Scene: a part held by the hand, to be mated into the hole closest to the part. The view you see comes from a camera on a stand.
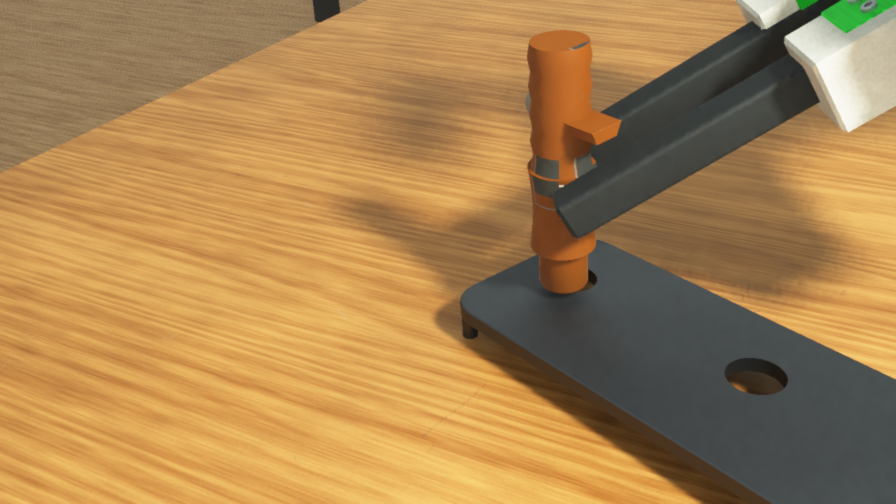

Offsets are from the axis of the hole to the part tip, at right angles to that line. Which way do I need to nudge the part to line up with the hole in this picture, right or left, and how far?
Right, 2 mm
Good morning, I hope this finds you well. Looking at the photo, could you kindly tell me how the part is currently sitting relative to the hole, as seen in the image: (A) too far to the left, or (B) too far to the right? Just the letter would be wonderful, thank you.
A
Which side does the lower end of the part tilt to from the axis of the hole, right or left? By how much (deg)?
right, 2 degrees
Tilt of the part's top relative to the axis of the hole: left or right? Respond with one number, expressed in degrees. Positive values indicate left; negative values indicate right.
+2
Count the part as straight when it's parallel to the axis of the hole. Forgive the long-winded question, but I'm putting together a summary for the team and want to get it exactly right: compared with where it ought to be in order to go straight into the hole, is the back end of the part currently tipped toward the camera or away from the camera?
Toward
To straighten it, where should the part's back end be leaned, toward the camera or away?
It should be leaned away from the camera.
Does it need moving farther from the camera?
Yes.
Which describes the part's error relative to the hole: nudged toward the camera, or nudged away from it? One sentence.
It's nudged toward the camera.
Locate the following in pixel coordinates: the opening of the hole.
[571, 278]
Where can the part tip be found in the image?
[563, 280]
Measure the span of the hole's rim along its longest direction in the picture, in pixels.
51 px
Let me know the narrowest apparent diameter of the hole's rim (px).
27 px
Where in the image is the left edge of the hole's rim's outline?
[545, 278]
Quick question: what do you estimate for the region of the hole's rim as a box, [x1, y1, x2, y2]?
[545, 265, 597, 292]
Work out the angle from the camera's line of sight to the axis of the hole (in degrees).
59 degrees
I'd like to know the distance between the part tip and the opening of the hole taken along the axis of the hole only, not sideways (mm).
4 mm
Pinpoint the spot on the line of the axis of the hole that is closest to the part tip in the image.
[571, 268]
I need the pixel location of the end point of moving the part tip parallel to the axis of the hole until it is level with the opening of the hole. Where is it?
[563, 290]
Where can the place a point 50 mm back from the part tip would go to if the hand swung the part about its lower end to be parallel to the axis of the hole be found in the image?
[566, 136]
